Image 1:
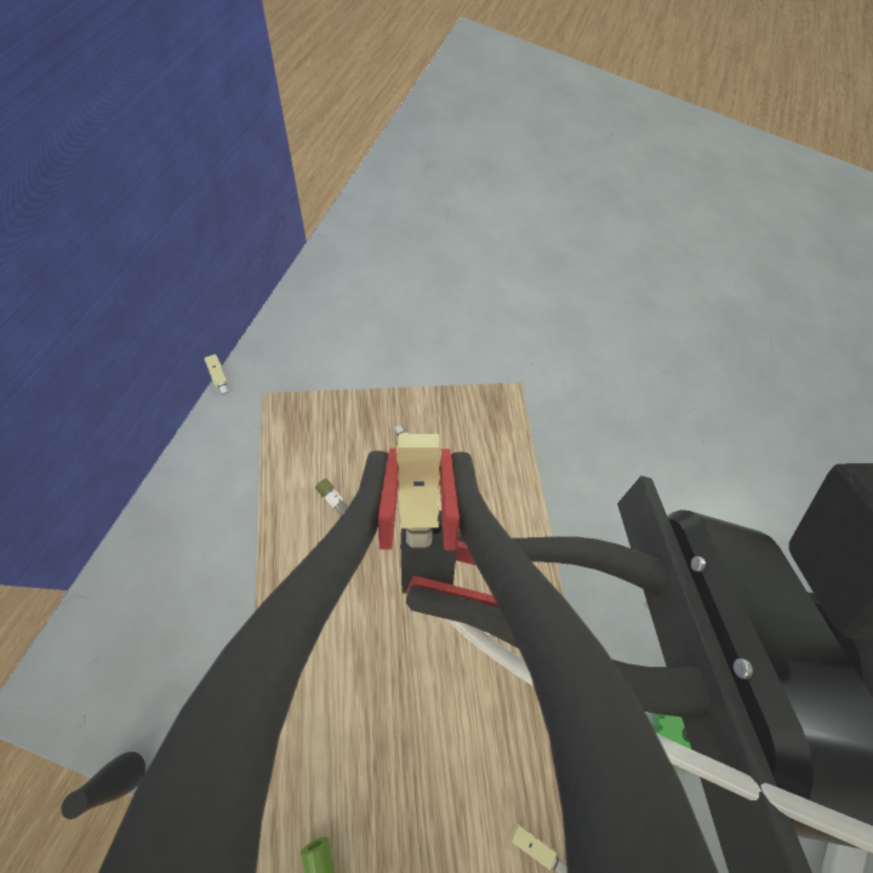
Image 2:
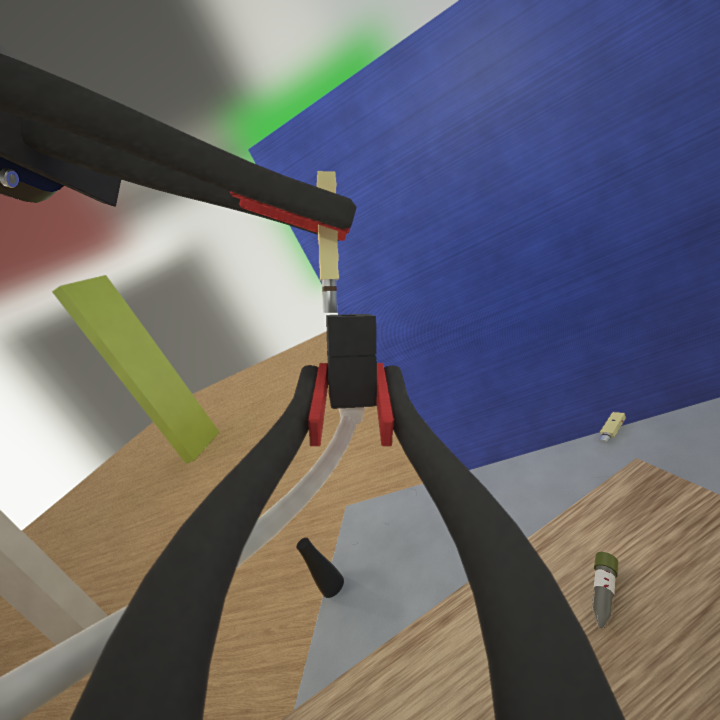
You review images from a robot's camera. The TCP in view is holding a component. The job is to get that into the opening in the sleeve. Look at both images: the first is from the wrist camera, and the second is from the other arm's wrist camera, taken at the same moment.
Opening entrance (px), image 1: (428, 527)
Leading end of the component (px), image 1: (419, 541)
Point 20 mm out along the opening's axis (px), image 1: (430, 476)
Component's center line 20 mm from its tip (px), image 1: (419, 489)
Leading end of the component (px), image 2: (330, 312)
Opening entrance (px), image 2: (349, 315)
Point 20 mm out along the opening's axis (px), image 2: (347, 239)
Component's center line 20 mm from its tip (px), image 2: (327, 237)
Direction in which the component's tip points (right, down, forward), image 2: [0.02, 0.99, 0.15]
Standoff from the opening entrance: 0.7 mm
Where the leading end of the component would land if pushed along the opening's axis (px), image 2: (330, 315)
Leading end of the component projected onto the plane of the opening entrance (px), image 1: (419, 543)
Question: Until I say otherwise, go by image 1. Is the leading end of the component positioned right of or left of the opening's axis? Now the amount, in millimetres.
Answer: 2.4 mm left
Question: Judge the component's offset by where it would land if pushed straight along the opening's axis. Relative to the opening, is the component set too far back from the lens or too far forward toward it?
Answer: Too far forward toward the lens, 5.1 mm.
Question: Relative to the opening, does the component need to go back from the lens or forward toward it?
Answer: Back from the lens, 5.1 mm.
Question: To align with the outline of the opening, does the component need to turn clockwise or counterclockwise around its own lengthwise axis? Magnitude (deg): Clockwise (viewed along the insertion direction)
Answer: 1° clockwise
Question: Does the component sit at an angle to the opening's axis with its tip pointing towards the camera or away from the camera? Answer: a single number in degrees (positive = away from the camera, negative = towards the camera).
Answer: 0
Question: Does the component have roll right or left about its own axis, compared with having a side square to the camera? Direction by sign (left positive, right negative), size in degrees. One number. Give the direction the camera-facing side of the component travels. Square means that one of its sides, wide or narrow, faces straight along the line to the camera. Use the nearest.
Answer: 0
